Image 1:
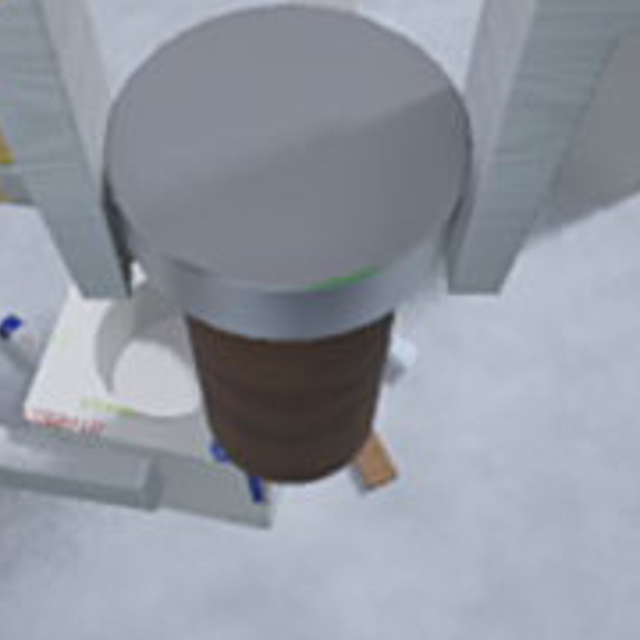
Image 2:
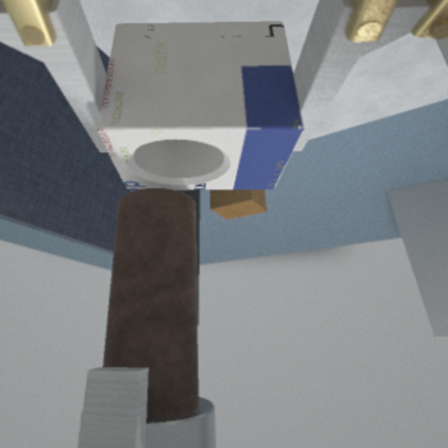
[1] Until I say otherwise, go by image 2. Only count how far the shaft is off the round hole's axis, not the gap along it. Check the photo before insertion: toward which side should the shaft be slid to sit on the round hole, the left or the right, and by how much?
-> The right, 7.2 mm
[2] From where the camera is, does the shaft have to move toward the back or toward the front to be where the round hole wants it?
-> front
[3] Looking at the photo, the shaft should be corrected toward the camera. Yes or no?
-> Yes
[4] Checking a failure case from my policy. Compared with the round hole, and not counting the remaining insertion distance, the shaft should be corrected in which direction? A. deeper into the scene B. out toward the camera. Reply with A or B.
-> B
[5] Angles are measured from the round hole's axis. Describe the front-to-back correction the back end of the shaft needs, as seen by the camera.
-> Leaning toward the camera
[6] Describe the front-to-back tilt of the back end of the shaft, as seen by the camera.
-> Leaning away from the camera
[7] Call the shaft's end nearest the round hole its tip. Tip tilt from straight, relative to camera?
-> 1.8° toward the camera.
